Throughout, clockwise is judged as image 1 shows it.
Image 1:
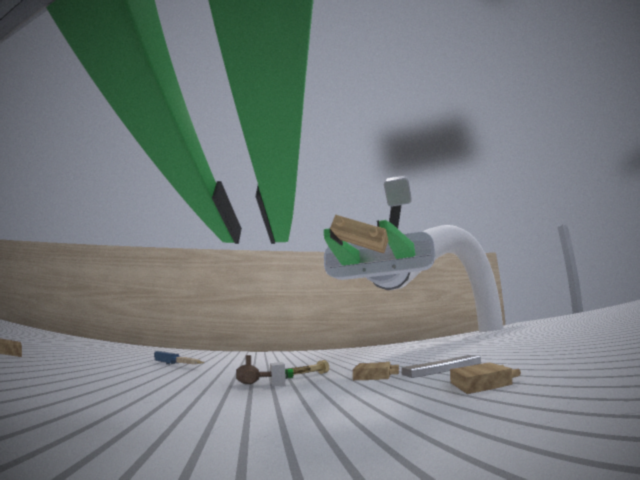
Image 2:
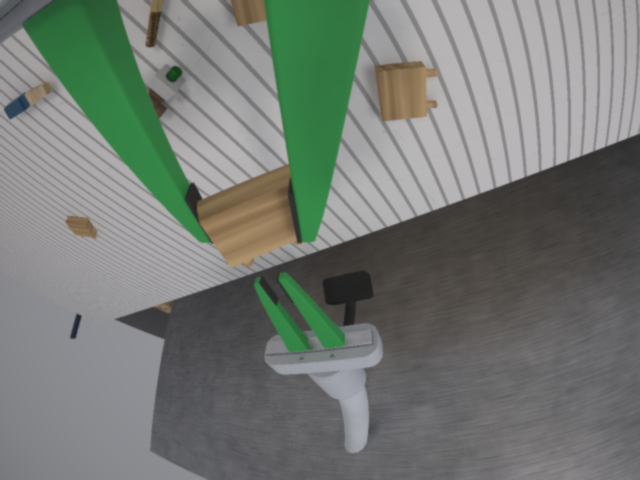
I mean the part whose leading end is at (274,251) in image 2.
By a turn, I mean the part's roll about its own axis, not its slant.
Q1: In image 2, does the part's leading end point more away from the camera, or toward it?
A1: Away
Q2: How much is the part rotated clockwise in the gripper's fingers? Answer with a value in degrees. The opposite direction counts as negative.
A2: +24
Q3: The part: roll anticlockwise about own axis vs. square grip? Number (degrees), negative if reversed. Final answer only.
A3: -24
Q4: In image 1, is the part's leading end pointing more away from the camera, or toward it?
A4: Toward
